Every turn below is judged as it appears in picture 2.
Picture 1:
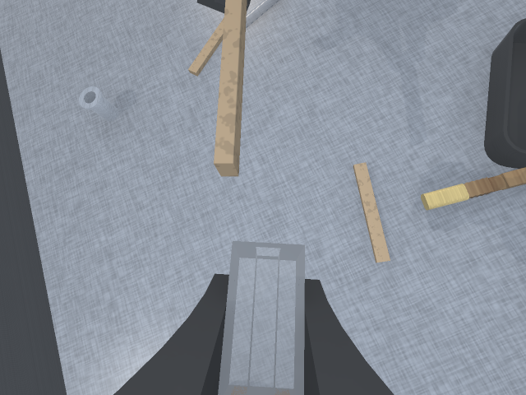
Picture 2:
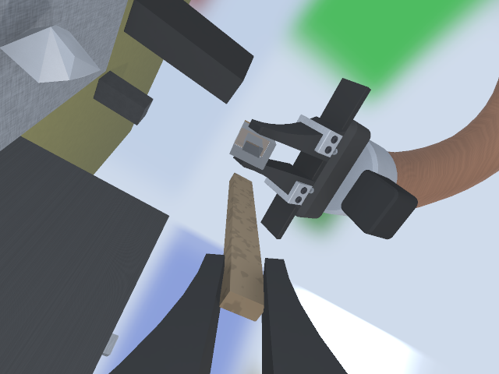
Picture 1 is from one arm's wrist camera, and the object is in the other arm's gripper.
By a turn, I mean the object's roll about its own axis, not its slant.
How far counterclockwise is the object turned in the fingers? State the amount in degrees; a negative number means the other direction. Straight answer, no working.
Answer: -26

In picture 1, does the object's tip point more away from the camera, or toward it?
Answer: Toward
